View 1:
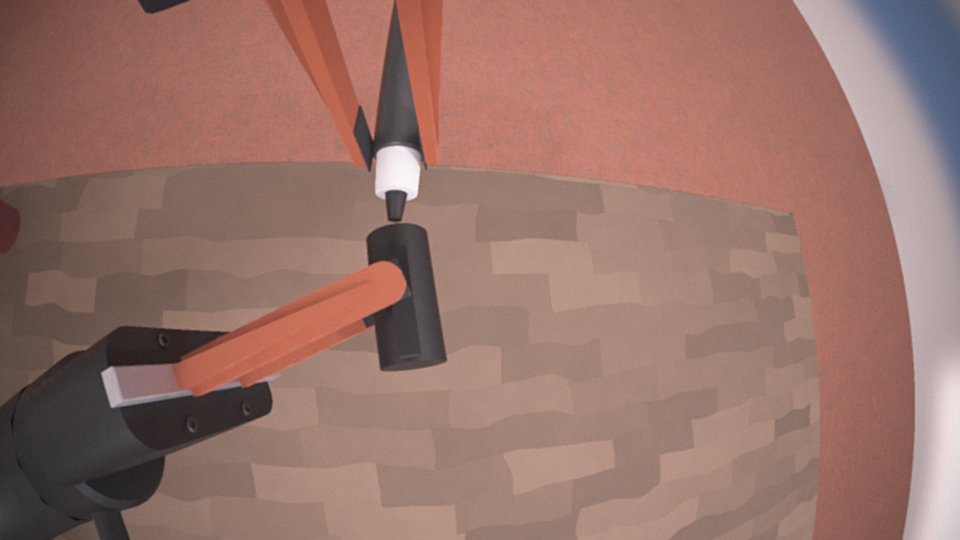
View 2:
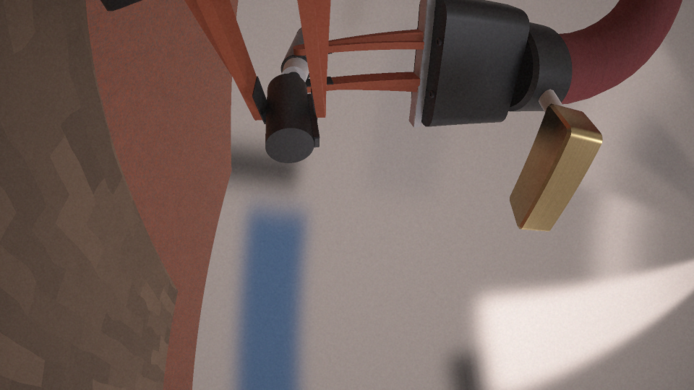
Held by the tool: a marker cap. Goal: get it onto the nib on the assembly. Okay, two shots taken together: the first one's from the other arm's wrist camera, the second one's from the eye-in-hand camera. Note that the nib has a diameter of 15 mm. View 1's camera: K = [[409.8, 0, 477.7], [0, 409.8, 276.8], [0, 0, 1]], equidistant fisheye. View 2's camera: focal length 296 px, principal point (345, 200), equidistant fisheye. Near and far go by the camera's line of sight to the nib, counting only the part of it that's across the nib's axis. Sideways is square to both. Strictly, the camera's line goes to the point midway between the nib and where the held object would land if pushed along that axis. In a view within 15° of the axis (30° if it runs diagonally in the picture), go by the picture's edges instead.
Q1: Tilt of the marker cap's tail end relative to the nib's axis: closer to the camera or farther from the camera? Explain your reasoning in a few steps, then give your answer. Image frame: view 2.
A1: Leading end at (287, 89)
30 mm back along its center line: (288, 129)
If it were straight, that would be at (277, 119)
The difference has a component of 6.8 px farther from the camera
At about 2.03 px/mm, that's 6.8 / 2.03 = 3.3 mm
Its tail end leans asin(3.3 / 30) = 6° that way, so its leading end points closer to the camera
So: Farther
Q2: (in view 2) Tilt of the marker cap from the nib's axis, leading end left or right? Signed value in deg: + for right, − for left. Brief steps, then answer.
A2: Leading end at (287, 89)
30 mm back along its center line: (288, 129)
If it were straight, that would be at (277, 119)
The difference has a component of 13.6 px right
At about 2.38 px/mm, that's 13.6 / 2.38 = 5.7 mm
Its tail end leans asin(5.7 / 30) = 11° that way, so its leading end points left
So: -11
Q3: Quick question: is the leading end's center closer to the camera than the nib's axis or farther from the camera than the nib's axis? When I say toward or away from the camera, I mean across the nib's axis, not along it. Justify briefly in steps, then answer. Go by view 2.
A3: View 2: leading end at (287, 89), nib at (291, 84)
View 1: leading end at (396, 236), nib at (394, 220)
Let g be the gap along the axis, d the offset away from view 2's camera, and s the offset to the right in view 2
s ≈ -1.3 mm
In view 2 it looks 3.2 mm out along the axis: 0.41 g + 0.91 d + 0.01 s = 3.2
In view 1 it looks 5.2 mm out along the axis: 0.95 g + 0.06 d - 0.3 s = 5.2
Solving: g = 5.0 mm, d = 1.3 mm
So: Farther
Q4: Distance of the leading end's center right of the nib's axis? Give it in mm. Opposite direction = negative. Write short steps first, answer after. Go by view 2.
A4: Leading end at (287, 89), nib at (291, 84)
Gap along the axis ≈ 5.0 mm
Pushed straight on, it lands at (288, 85)
Its miss has a component of 2.5 px left
Scale that way ≈ 1.95 px/mm
Offset = 2.5 / 1.95 = 1.3 mm
So: -1.3
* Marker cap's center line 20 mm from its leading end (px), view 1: (404, 297)
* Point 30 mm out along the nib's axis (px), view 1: (390, 316)
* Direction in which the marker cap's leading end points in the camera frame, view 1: [-0.18, -0.94, 0.30]
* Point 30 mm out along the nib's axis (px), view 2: (282, 112)
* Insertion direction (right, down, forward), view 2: [-0.03, -0.72, 0.70]
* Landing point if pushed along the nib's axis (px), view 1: (397, 221)
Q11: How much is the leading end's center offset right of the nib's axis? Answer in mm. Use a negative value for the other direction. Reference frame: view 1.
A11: 1.0
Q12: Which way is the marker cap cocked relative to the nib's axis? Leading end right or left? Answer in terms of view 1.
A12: Left
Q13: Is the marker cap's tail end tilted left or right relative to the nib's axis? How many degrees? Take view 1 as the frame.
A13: 8 degrees right
